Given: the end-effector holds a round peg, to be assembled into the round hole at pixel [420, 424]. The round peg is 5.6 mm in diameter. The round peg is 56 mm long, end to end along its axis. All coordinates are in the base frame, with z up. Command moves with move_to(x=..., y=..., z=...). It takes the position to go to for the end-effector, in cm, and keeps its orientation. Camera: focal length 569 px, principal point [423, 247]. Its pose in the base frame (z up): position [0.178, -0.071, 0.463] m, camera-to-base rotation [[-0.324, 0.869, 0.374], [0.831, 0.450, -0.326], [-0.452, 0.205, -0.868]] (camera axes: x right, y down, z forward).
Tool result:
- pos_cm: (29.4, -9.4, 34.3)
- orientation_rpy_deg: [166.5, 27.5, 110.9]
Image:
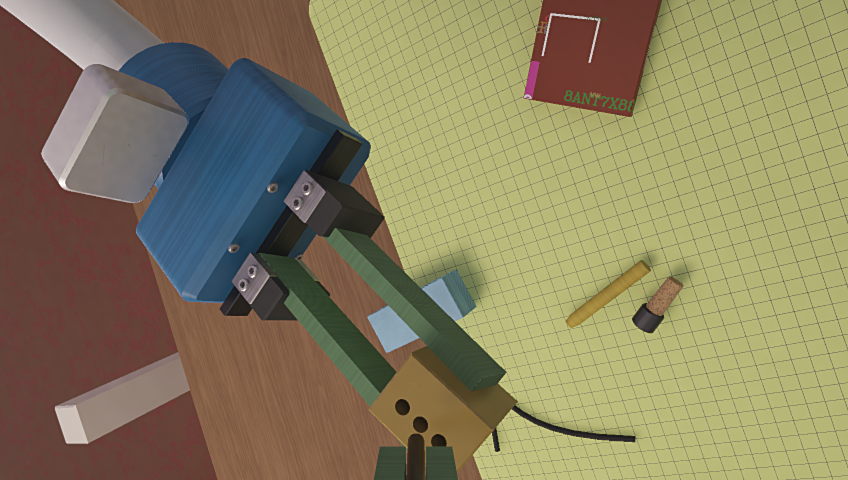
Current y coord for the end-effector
-9.4 cm
